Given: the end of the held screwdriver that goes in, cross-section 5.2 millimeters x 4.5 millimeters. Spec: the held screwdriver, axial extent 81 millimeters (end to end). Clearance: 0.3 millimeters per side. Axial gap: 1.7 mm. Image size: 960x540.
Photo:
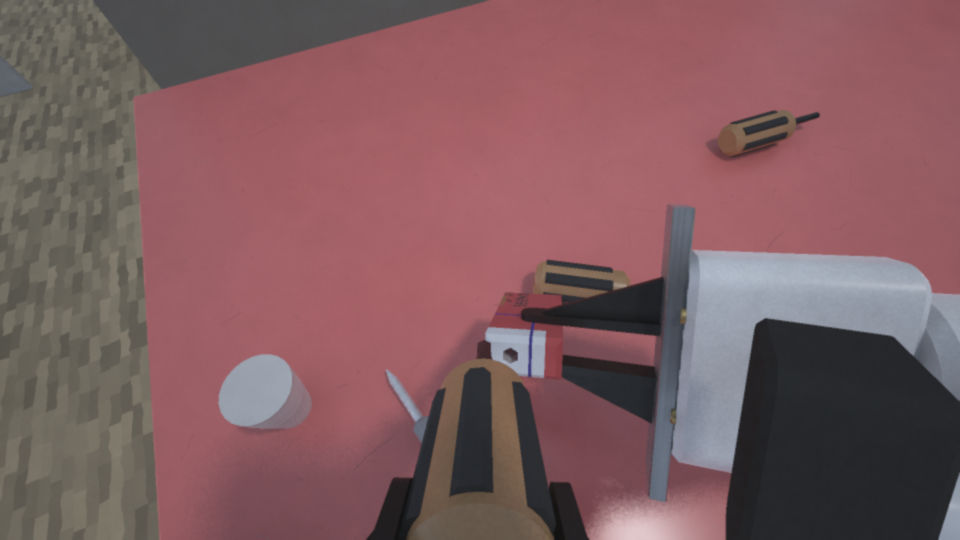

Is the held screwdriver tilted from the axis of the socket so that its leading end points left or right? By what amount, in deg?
Left, 9°
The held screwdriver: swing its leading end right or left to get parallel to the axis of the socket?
Right
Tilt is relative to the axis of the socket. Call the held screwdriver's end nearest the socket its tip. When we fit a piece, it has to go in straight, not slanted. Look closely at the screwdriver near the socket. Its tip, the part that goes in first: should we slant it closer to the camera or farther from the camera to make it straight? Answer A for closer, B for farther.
A
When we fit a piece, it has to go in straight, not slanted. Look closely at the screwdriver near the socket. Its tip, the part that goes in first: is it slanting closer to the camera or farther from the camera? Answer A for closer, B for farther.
B
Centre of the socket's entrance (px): (510, 355)
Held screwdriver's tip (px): (484, 346)
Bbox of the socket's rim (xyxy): [502, 348, 517, 363]
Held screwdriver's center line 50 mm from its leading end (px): (482, 442)
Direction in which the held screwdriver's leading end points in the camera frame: [0.02, -0.21, 0.98]
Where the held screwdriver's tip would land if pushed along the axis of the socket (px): (485, 344)
